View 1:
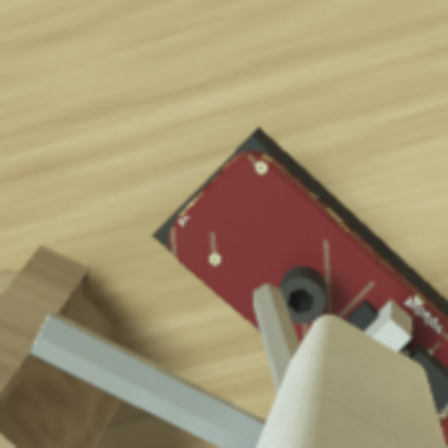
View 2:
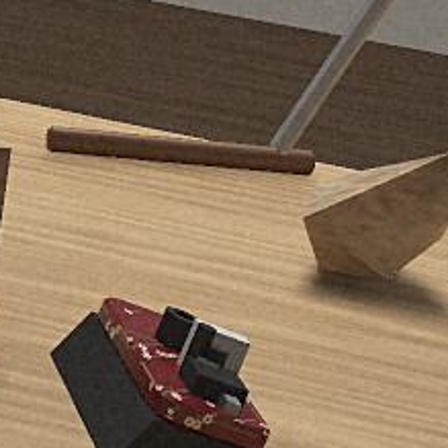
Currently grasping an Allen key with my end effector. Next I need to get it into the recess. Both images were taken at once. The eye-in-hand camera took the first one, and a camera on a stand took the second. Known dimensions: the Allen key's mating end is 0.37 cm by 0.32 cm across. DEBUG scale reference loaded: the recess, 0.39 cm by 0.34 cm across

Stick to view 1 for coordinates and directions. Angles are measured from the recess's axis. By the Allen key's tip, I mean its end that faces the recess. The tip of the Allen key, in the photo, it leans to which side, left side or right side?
left
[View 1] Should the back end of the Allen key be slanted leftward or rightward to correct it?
It should be slanted leftward.
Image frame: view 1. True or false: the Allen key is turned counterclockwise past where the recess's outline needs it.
True
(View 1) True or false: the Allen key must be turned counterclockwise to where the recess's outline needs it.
False
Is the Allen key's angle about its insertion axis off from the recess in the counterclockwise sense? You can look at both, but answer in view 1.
Yes.
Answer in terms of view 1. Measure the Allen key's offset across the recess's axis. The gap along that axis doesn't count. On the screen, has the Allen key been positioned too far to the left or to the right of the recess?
It has been positioned too far to the left.
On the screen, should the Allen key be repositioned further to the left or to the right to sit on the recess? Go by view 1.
It should be repositioned further to the right.
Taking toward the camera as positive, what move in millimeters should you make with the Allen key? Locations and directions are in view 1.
-10 mm
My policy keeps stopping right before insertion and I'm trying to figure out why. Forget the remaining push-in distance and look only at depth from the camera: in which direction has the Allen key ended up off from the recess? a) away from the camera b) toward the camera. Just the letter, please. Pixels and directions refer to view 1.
b
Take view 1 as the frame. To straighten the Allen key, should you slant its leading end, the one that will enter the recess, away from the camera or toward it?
toward
